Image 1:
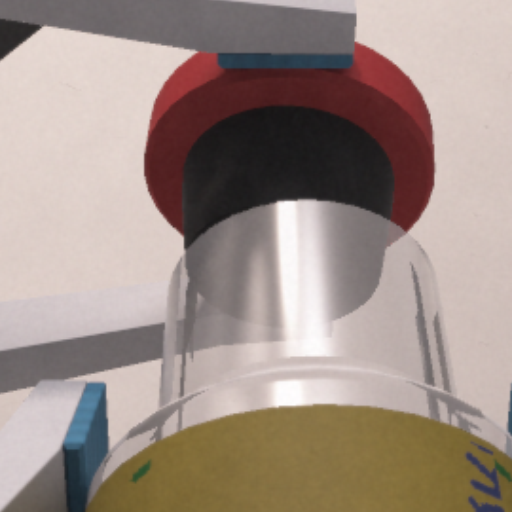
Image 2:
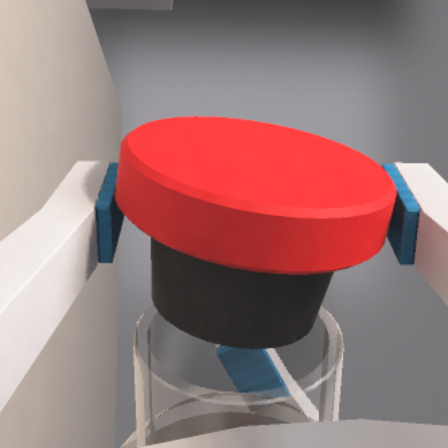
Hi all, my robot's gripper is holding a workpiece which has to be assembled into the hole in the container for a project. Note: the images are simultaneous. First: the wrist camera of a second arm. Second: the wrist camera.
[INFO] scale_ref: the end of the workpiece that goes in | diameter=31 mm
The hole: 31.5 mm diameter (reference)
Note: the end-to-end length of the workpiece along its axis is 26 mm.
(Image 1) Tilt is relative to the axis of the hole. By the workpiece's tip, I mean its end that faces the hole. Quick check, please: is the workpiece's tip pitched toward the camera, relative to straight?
No
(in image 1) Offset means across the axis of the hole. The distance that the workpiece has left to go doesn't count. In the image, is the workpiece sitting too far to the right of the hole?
No
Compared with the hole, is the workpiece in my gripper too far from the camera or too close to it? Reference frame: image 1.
It's too far from the camera.
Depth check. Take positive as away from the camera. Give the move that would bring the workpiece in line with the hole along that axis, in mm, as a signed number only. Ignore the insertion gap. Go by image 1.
-1
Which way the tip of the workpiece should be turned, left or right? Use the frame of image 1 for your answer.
It should be turned to the right.
